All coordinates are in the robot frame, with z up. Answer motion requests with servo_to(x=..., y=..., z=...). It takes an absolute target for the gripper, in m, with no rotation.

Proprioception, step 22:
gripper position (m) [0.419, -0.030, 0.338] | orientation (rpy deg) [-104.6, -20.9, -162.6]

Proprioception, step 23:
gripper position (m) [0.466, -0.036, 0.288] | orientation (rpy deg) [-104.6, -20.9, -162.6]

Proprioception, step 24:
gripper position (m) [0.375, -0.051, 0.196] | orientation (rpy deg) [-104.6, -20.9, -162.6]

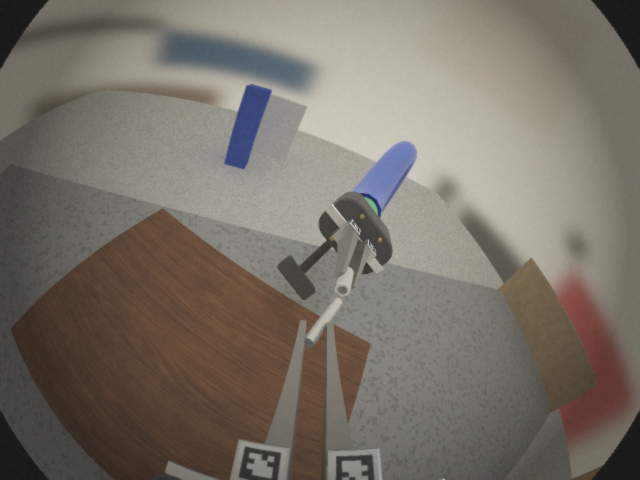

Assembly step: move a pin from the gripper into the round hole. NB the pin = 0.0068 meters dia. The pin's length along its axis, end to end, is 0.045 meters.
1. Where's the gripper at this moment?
[0.375, -0.051, 0.196]
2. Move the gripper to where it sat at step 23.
servo_to(x=0.466, y=-0.036, z=0.288)
